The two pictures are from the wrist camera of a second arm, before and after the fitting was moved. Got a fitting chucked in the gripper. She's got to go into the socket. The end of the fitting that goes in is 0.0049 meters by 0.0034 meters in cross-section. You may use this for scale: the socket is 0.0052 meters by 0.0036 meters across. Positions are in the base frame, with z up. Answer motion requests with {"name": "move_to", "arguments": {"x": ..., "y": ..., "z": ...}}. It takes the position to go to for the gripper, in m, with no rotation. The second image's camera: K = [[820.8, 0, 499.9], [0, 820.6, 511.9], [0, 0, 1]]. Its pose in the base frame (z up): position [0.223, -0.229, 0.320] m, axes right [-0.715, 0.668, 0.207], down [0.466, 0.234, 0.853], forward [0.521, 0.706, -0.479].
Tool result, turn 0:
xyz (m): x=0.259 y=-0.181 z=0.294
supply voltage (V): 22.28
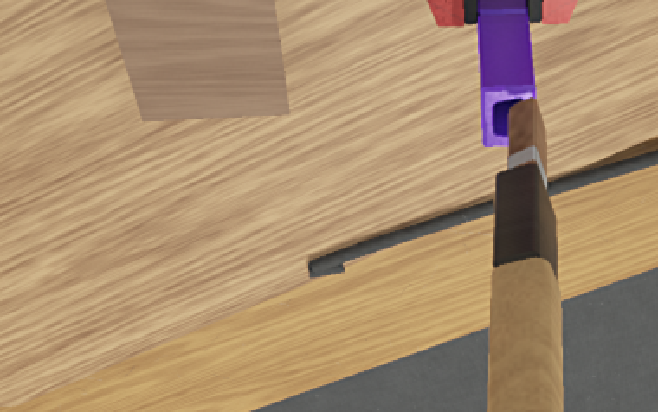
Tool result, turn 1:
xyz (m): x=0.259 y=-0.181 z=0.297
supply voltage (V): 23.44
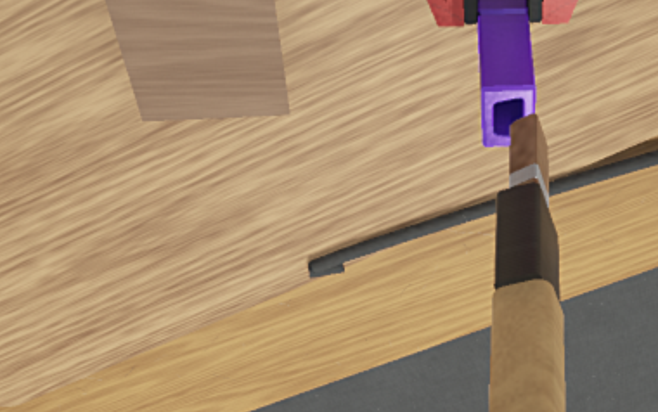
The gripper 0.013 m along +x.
{"name": "move_to", "arguments": {"x": 0.272, "y": -0.181, "z": 0.297}}

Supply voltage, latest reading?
23.44 V

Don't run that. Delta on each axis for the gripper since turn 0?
x=0.000 y=0.000 z=0.003
